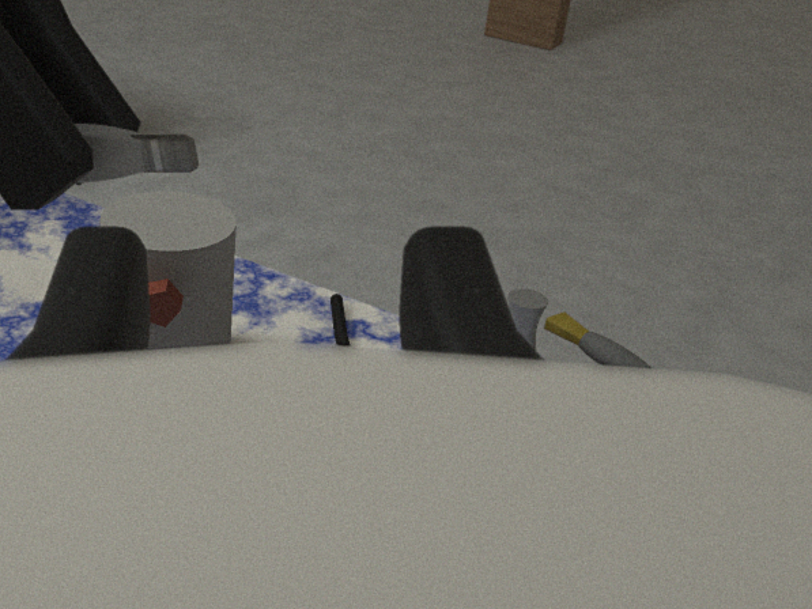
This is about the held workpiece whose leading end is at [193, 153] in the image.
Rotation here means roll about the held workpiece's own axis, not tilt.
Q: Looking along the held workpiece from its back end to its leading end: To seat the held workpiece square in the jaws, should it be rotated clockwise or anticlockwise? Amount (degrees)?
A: 0°
